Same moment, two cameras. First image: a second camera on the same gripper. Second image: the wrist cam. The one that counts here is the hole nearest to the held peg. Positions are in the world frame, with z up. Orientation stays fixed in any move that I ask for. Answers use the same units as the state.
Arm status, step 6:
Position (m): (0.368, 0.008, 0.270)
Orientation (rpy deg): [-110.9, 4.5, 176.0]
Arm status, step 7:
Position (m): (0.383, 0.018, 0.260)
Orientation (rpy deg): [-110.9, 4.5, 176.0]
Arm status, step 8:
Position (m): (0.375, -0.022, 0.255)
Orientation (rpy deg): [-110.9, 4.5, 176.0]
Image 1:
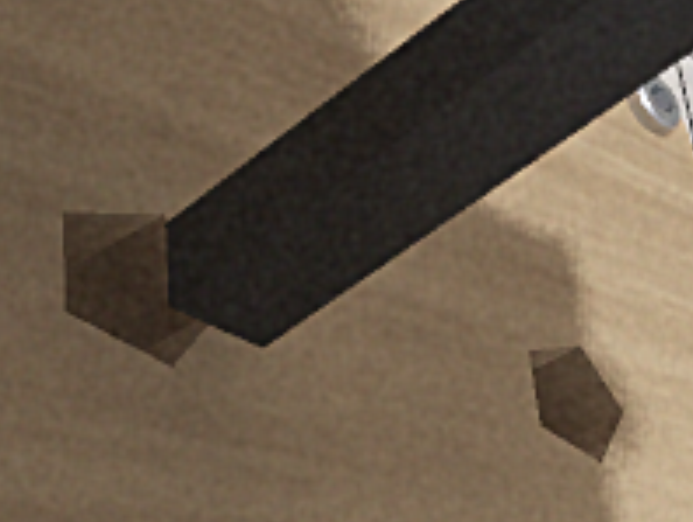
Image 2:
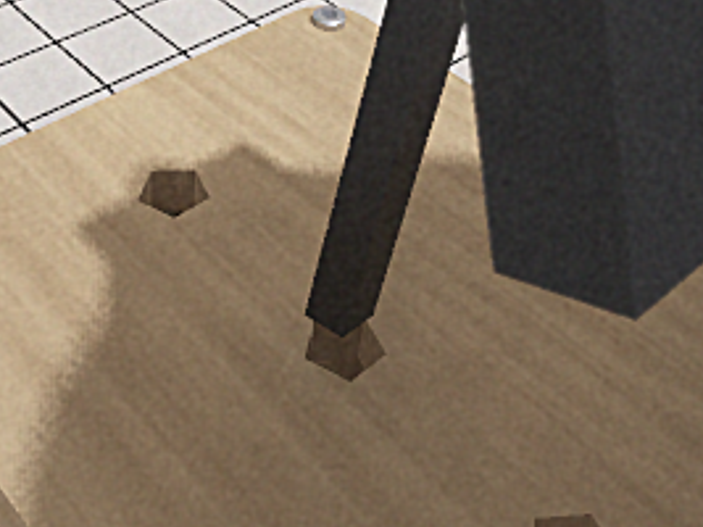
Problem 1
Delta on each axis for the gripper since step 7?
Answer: (-0.008, -0.040, -0.005)

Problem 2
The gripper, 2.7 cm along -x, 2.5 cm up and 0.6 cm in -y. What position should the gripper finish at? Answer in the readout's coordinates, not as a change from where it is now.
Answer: (0.348, -0.028, 0.280)
